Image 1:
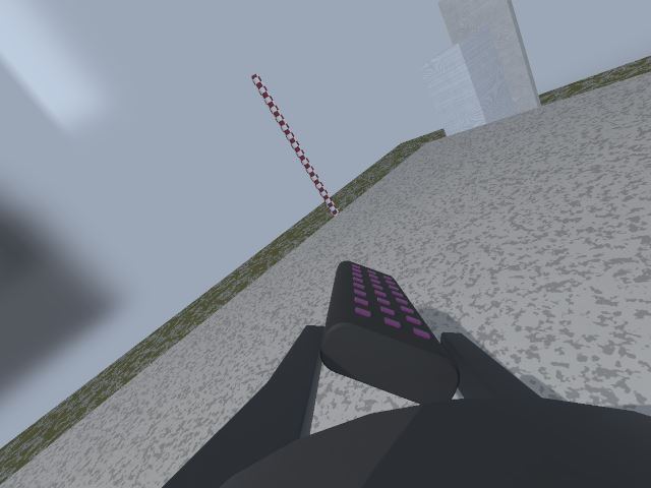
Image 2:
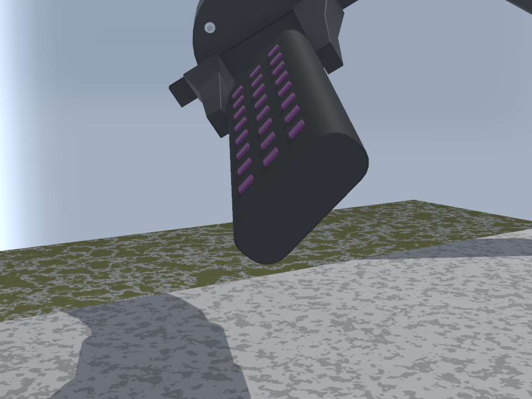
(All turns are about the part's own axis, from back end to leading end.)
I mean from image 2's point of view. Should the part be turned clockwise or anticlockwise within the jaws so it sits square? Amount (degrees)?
clockwise, 18°
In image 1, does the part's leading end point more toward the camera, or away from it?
away
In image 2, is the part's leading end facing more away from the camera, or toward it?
toward
